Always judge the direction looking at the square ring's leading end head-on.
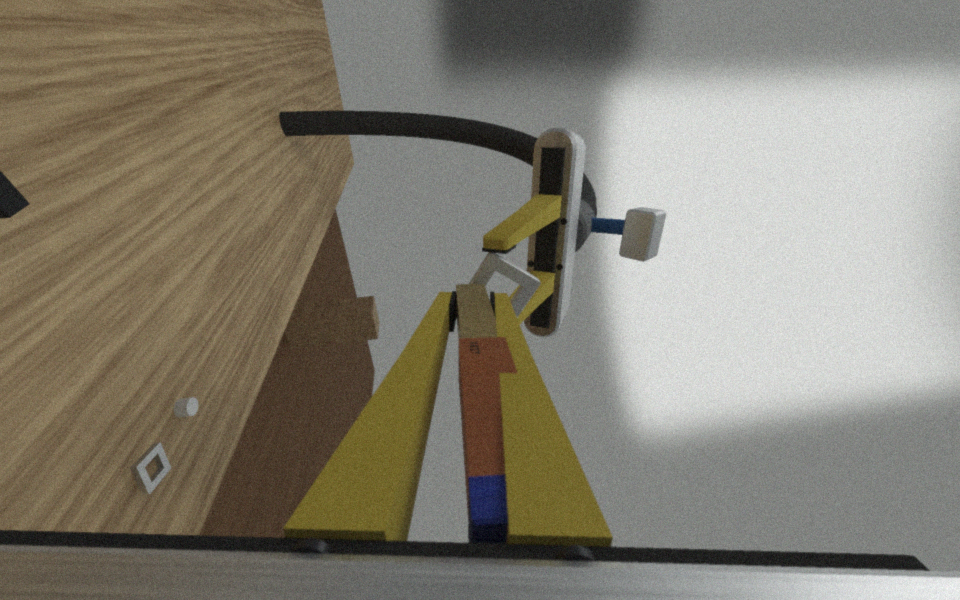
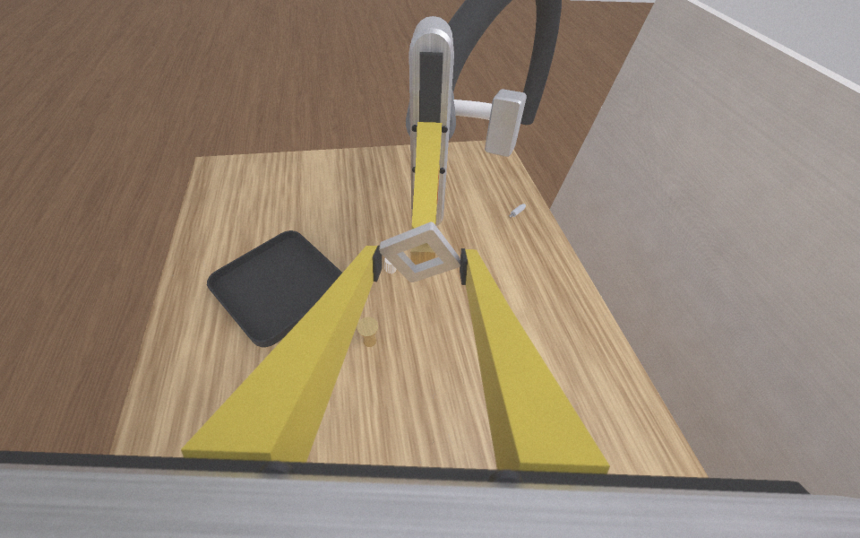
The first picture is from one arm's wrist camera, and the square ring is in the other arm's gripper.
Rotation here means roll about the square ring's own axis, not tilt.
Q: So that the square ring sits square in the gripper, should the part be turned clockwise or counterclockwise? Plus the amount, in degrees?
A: 31 degrees counterclockwise
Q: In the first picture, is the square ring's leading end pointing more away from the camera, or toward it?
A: toward
